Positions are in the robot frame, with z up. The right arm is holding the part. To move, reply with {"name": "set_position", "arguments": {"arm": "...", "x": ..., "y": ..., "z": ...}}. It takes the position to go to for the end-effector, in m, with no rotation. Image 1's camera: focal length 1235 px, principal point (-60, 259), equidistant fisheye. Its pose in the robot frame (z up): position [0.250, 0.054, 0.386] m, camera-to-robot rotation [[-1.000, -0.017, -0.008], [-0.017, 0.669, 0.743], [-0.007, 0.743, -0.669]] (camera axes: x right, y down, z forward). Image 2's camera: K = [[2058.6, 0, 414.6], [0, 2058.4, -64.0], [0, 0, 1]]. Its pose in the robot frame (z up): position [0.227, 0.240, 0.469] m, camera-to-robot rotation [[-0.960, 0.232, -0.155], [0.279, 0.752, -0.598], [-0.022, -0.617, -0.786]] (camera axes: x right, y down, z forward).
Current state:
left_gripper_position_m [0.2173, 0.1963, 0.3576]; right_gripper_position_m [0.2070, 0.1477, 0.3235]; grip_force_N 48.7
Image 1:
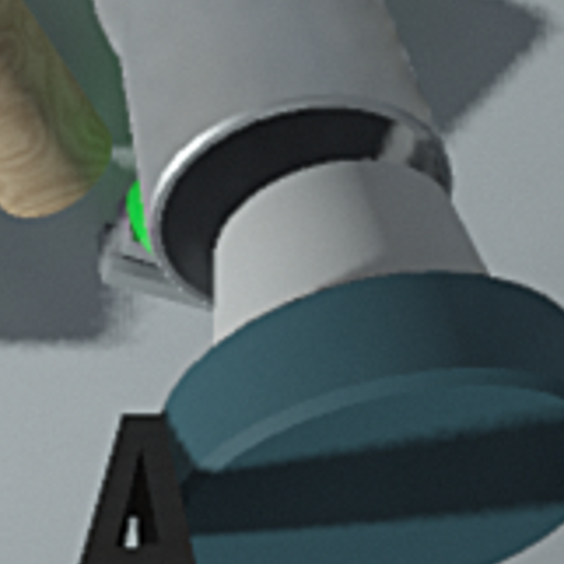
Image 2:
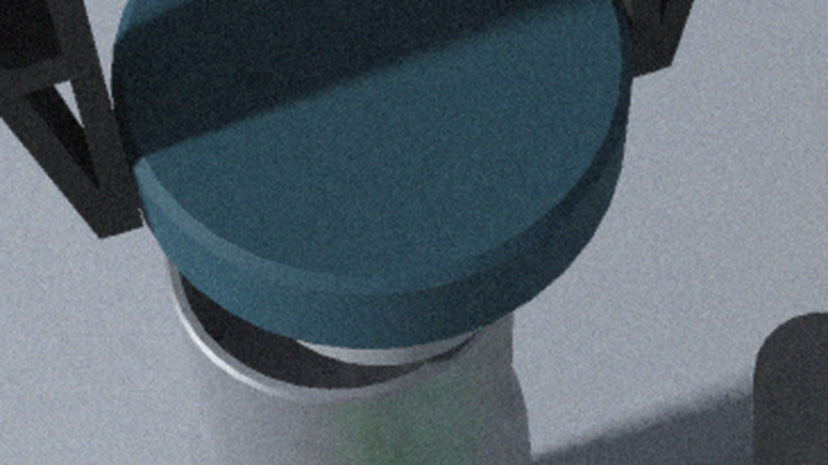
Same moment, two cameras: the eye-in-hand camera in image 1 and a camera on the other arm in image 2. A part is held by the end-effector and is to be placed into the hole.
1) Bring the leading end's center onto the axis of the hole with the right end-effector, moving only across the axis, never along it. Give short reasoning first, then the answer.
Now at [0.2070, 0.1477, 0.3235]
Move by [0.0038, -0.0020, 0.0000]
x: 0.2070 + 0.0038 = 0.2108
y: 0.1477 - 0.0020 = 0.1457
z: 0.3235 + 0.0000 = 0.3235
So: {"name": "set_position", "arguments": {"arm": "right", "x": 0.2108, "y": 0.1457, "z": 0.3235}}

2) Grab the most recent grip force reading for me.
48.7 N
